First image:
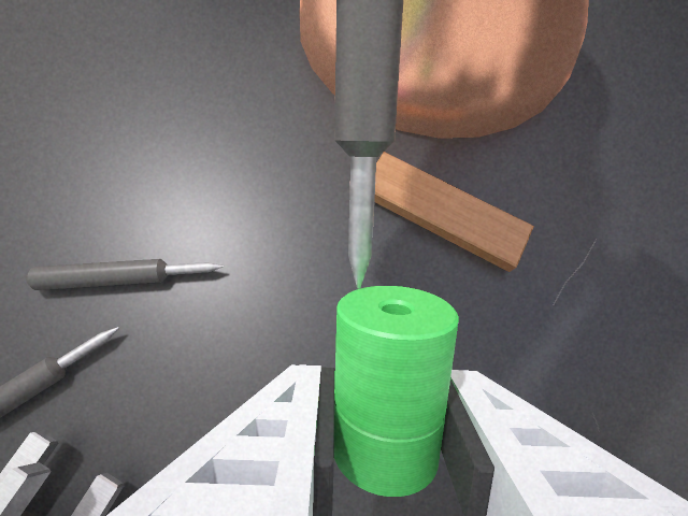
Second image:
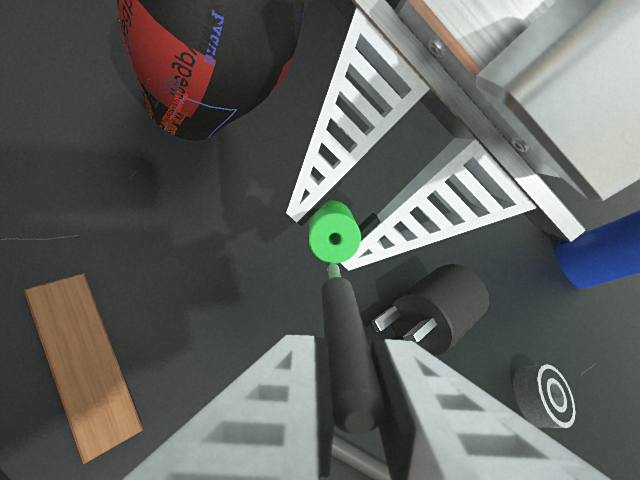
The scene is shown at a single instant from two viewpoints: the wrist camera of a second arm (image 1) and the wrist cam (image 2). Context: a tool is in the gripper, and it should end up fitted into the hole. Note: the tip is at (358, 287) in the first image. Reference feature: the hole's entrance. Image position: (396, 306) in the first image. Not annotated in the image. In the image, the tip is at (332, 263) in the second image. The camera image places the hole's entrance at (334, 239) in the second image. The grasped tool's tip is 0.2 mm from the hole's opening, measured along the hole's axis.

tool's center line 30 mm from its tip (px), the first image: (367, 56)
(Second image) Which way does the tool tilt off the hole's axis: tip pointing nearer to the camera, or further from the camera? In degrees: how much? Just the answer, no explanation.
0°
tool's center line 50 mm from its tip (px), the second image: (349, 366)
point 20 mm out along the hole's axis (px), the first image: (409, 146)
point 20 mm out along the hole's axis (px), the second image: (339, 262)
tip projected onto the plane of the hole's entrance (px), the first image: (358, 288)
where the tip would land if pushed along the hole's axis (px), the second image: (332, 263)
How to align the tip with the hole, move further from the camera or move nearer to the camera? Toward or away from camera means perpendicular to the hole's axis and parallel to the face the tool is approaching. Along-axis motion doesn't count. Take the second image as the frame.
nearer
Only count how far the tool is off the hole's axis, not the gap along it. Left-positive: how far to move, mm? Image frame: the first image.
-5.3 mm
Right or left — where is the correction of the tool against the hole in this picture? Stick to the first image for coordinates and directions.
Right
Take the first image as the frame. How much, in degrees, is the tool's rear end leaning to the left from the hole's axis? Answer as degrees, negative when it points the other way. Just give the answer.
0
